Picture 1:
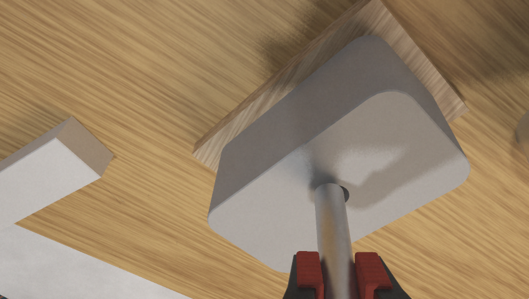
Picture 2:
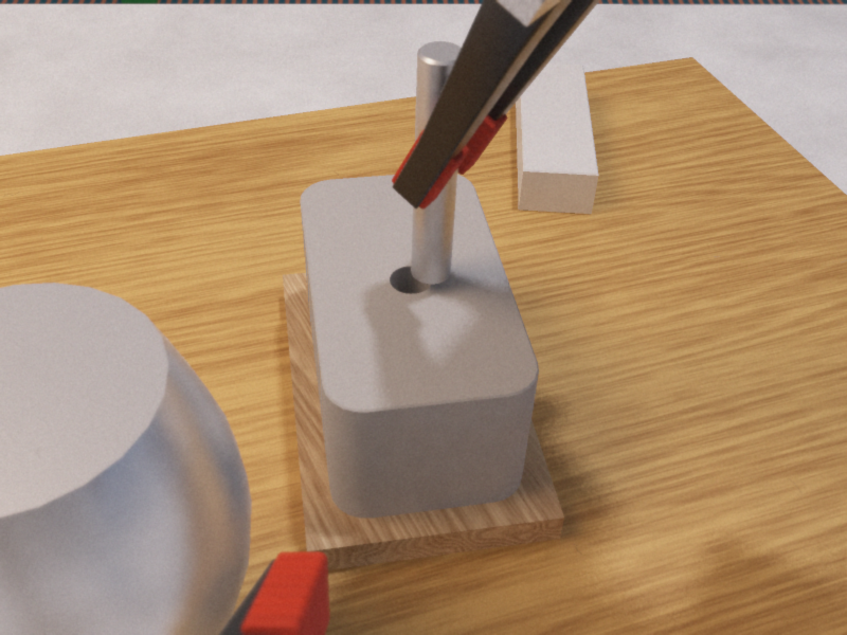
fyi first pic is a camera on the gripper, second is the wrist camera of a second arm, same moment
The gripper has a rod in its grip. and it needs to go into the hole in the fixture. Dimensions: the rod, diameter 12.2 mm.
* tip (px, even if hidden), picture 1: [328, 192]
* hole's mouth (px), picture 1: [333, 196]
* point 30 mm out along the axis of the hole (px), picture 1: [340, 252]
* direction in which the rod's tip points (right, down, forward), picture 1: [0.05, -0.61, 0.79]
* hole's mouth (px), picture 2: [410, 279]
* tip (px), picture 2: [430, 272]
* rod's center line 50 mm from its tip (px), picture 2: [437, 131]
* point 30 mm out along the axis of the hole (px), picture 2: [412, 200]
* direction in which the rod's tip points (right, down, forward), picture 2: [-0.04, 0.73, 0.69]
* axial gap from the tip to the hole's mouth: 3.5 mm
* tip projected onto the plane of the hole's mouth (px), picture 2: [430, 281]
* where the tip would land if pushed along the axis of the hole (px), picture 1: [328, 187]

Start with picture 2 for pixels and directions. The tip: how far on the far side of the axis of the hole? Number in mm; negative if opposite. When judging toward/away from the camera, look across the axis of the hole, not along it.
-0.5

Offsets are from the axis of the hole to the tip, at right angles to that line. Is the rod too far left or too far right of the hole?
right

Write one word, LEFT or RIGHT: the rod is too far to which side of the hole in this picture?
RIGHT
